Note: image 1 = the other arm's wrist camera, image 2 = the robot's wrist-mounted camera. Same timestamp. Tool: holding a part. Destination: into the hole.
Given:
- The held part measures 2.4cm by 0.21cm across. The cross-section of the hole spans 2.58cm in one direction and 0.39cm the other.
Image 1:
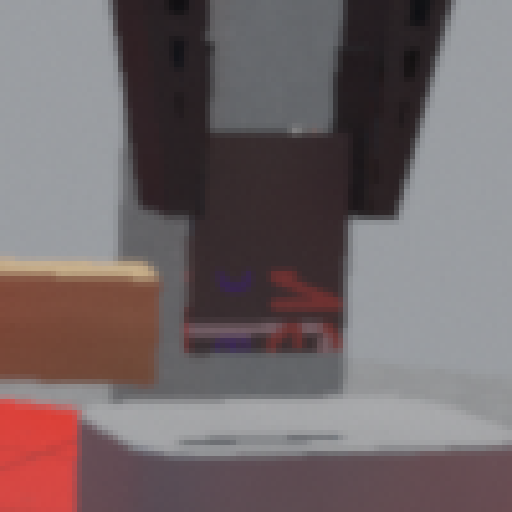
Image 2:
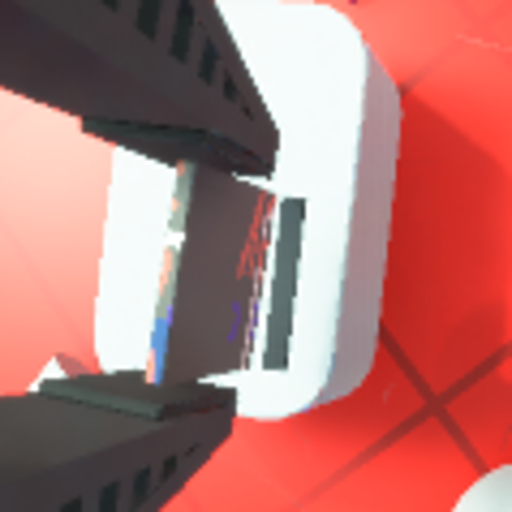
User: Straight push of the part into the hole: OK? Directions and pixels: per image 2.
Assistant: Not yet. Turn the part 3 degrees anticlockwise, as seen from its back end. Then push it straight in.
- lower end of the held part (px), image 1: (264, 352)
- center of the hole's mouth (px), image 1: (261, 440)
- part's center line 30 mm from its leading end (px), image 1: (271, 145)
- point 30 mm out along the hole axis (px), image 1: (271, 232)
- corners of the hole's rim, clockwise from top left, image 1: (173, 440), (335, 434), (347, 440), (184, 445)
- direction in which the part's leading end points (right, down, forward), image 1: [-0.04, 1.00, 0.01]
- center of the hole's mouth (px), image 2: (284, 283)
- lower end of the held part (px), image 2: (257, 280)
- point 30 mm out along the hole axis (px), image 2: (218, 275)
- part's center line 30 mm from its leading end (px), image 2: (176, 273)
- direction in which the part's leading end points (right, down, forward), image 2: [0.30, -0.01, 0.96]
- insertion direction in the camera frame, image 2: [0.29, 0.00, 0.96]
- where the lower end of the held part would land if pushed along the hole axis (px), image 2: (281, 283)
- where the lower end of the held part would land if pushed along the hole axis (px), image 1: (260, 439)
